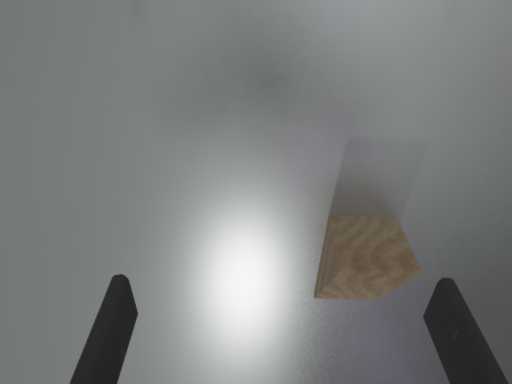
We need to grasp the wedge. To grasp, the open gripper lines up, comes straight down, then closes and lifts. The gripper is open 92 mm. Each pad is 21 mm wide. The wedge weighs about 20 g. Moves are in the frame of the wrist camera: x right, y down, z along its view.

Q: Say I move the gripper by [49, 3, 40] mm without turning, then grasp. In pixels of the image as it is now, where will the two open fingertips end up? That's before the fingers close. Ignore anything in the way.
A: [282, 276] and [502, 278]

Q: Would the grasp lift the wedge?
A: Yes.

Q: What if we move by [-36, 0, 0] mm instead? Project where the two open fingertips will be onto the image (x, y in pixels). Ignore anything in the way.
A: [20, 293] and [314, 296]
